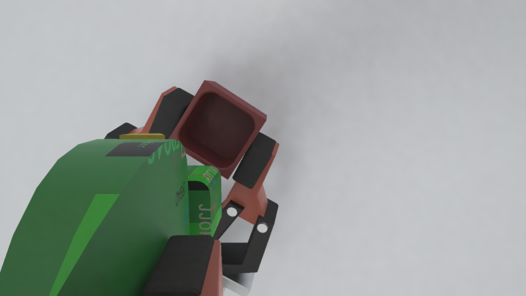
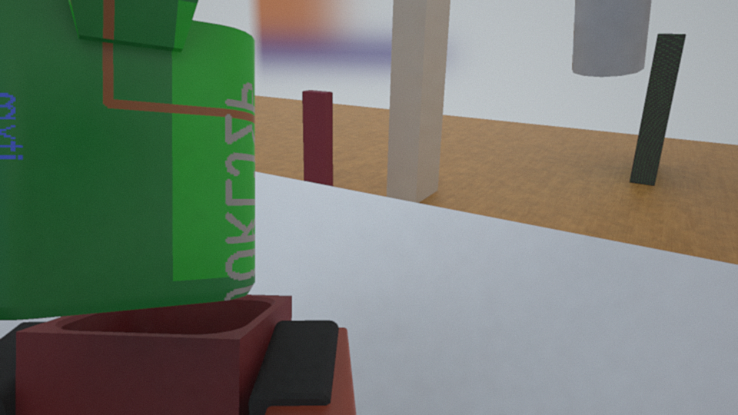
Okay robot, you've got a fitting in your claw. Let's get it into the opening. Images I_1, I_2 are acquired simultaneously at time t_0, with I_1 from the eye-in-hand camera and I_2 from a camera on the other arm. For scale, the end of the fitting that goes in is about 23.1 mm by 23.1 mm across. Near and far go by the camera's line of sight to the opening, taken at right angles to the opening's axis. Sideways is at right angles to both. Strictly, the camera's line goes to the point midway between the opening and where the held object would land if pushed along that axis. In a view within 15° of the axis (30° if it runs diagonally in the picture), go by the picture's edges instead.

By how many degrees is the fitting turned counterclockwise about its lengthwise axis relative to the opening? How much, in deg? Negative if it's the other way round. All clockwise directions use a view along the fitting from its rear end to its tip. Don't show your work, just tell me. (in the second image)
33
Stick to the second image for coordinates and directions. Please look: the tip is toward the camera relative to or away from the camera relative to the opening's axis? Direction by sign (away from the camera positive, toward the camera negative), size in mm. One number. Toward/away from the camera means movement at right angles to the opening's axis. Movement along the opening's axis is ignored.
-24.5
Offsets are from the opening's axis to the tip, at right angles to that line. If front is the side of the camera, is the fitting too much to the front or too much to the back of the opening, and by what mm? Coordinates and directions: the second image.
Too much to the front, 24.5 mm.
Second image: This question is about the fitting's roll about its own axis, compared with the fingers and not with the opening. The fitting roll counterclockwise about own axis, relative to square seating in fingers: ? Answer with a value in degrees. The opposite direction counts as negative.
-1
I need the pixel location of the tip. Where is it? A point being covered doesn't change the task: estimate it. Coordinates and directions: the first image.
[192, 194]
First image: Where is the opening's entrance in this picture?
[216, 130]
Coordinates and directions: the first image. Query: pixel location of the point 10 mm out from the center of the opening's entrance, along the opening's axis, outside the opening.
[212, 134]
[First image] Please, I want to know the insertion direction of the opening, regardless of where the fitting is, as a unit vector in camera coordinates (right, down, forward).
[0.02, -0.15, 0.99]
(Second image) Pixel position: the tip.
[124, 289]
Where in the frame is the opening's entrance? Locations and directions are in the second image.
[177, 310]
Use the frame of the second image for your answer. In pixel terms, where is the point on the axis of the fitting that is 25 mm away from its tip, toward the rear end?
[123, 49]
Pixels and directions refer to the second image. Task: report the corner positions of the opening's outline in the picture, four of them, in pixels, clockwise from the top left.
[41, 328], [141, 293], [278, 297], [229, 334]
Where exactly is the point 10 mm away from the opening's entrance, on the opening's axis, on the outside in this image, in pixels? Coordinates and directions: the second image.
[178, 245]
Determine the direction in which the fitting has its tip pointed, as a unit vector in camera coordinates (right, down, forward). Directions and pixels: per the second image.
[0.00, 1.00, 0.00]
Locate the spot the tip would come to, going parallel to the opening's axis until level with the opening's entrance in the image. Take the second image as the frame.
[123, 363]
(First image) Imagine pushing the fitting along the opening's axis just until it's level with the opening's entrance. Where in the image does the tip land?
[196, 188]
